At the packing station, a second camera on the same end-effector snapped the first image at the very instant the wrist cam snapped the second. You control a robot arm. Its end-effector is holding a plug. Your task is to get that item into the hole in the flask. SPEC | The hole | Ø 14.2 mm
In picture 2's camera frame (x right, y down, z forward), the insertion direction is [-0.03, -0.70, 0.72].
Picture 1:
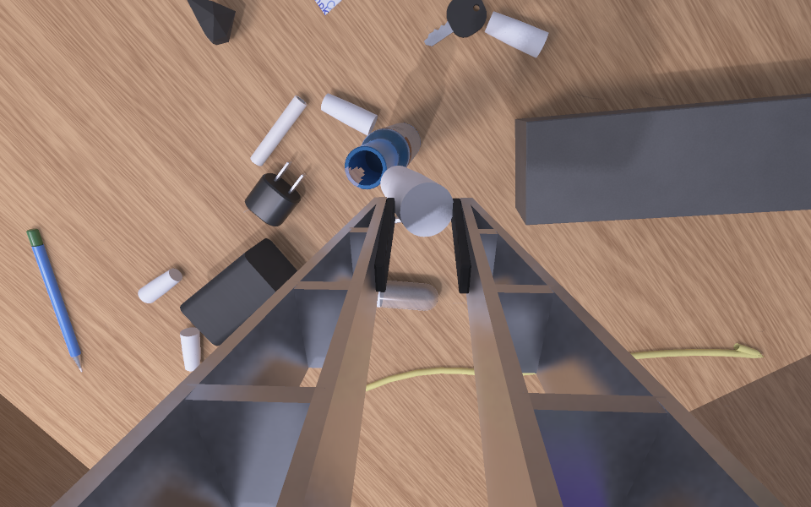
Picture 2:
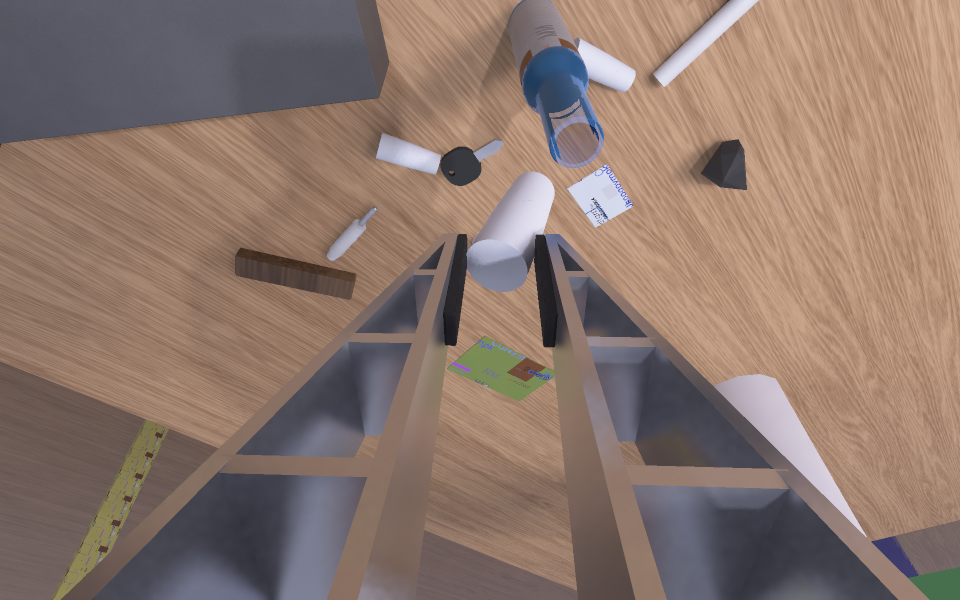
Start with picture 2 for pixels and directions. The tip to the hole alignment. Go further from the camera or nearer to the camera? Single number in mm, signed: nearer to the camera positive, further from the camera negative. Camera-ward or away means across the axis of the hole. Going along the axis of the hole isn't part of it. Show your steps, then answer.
Picture 2: tip at (533, 191), hole at (576, 143)
Picture 1: tip at (397, 183), hole at (365, 168)
Let g be the gap along the axis, d the offset away from picture 2's camera, and s the offset to the right in picture 2
s ≈ -15.7 mm
In picture 2 it looks 7.2 mm out along the axis: 0.49 g + 0.87 d + 0.08 s = 7.2
In picture 1 it looks 10.2 mm across the axis (down is positive): -0.96 d - 0.27 s = 10.2
Solving: g = 28.3 mm, d = -6.2 mm
=> -6.2
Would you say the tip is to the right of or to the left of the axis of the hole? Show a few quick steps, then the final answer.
Tip at (533, 191), hole at (576, 143)
Gap along the axis ≈ 28.3 mm
Pushed straight in, it lands at (524, 143)
Its miss has a component of 50.7 px to the left
Scale that way ≈ 3.22 px/mm
Offset = 50.7 / 3.22 = 15.7 mm
=> left
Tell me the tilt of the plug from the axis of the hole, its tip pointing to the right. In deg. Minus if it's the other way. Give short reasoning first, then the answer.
Tip at (533, 191)
30 mm back along its center line: (502, 253)
If it were straight, that would be at (547, 260)
The difference has a component of 40.5 px to the left
At about 4.27 px/mm, that's 40.5 / 4.27 = 9.5 mm
Its rear end leans asin(9.5 / 30) = 18° that way, so its tip points to the right
=> 18
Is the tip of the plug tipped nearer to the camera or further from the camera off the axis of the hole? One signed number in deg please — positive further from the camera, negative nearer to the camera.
9
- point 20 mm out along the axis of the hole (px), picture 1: (354, 176)
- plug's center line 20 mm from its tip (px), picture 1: (412, 196)
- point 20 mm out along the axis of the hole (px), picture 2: (588, 176)
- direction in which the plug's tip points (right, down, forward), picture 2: [0.32, -0.64, 0.70]
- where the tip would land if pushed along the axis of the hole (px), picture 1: (406, 170)
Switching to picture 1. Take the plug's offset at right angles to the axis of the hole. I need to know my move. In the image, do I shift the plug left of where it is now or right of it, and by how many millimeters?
Left of it, 16.9 mm
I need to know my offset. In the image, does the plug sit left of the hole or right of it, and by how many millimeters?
Right of it, 16.9 mm
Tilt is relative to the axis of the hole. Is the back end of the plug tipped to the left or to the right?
right
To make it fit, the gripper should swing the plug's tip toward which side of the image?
Right
